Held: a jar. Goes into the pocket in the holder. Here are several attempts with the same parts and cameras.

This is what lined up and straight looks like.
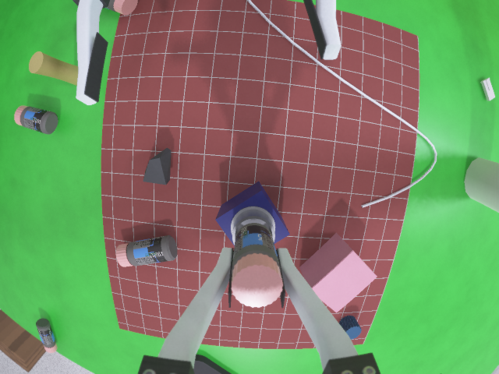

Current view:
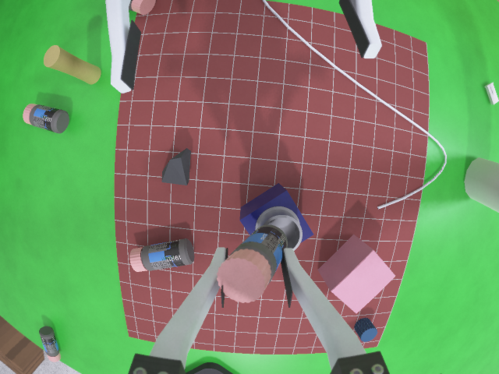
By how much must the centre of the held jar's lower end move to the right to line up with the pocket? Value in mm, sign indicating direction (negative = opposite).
8.3
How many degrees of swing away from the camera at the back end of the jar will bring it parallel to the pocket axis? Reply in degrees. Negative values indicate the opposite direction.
7.5
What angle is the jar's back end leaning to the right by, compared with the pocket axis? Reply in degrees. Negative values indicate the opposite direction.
-16.9
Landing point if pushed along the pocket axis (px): (269, 239)

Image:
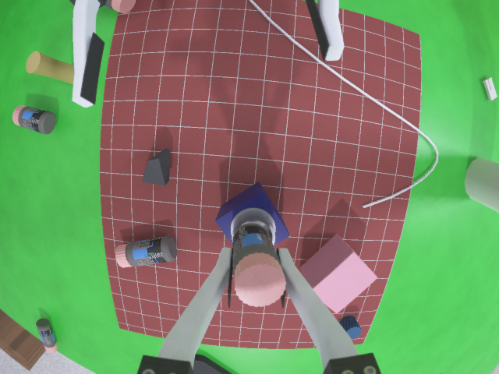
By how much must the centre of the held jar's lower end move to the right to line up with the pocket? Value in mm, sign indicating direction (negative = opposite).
1.8
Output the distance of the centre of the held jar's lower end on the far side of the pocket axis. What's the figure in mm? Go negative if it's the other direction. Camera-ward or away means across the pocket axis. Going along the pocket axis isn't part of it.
-0.6
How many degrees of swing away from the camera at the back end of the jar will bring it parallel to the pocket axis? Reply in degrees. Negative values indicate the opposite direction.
1.0
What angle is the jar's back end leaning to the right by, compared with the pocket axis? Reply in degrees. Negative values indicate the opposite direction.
3.4
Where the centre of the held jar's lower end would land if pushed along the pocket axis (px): (250, 237)

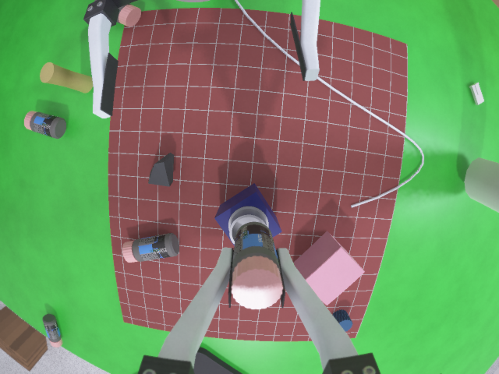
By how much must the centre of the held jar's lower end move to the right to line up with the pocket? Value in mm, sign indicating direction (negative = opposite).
-3.5
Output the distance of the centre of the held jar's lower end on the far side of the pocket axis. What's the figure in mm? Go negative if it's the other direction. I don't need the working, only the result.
-5.7
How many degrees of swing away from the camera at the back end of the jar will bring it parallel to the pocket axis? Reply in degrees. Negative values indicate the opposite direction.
-2.6
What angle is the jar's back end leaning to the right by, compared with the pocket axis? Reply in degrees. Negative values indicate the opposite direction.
0.0
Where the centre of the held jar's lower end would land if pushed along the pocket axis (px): (252, 225)

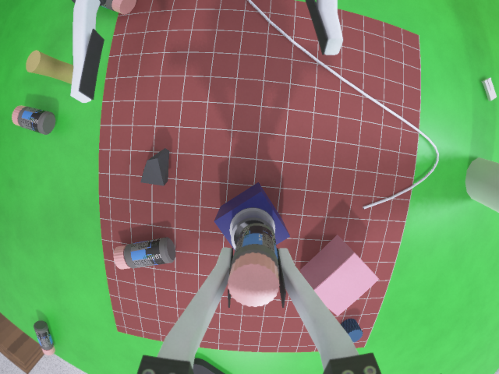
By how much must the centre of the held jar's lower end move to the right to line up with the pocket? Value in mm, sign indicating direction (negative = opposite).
-2.5
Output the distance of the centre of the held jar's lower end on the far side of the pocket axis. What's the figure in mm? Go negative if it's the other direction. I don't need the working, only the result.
0.7
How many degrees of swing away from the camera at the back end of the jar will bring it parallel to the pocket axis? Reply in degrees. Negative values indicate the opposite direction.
0.5
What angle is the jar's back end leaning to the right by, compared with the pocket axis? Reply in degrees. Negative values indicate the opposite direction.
-3.7
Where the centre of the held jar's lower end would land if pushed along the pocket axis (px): (257, 239)

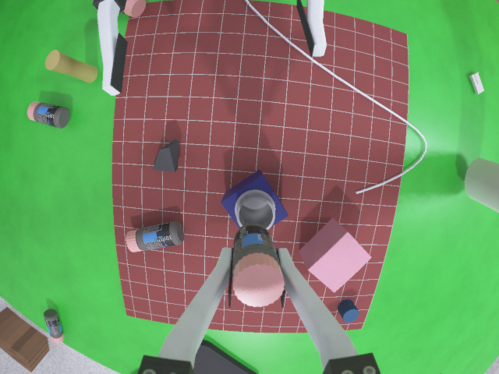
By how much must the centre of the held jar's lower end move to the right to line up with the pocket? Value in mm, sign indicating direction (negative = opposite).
3.8
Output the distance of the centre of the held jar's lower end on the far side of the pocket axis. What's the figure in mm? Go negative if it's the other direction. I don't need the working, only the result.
8.4
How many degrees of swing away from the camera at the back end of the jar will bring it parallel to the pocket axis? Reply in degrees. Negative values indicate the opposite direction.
0.4
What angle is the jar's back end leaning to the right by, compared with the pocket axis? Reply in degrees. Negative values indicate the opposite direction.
1.8
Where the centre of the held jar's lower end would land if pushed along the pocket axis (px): (251, 226)

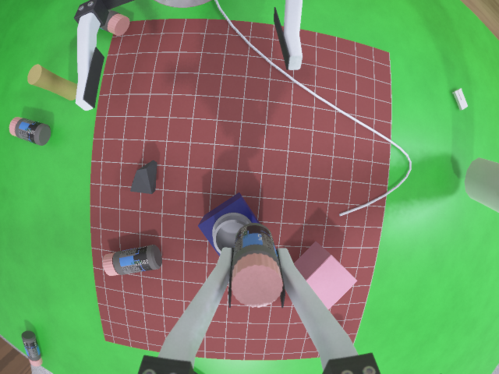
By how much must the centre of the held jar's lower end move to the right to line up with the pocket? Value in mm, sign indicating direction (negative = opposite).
-13.9
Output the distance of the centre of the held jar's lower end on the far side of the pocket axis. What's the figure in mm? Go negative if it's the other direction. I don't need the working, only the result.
-2.3
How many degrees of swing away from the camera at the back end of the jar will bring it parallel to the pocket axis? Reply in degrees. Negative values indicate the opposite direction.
-5.4
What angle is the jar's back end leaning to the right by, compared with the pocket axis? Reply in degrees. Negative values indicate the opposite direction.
-4.0
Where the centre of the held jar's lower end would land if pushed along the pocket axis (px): (252, 233)

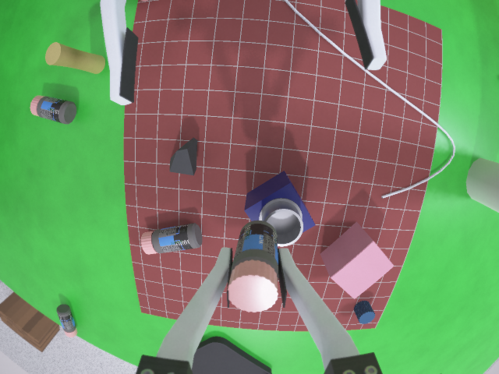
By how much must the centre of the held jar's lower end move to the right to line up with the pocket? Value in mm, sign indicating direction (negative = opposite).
17.0
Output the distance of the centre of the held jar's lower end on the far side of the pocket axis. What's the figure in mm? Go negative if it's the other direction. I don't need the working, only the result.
-2.5
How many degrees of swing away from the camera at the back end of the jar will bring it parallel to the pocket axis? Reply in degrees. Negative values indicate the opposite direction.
-1.0
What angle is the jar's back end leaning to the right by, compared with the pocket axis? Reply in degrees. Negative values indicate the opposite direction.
-2.8
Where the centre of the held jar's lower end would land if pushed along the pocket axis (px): (258, 227)
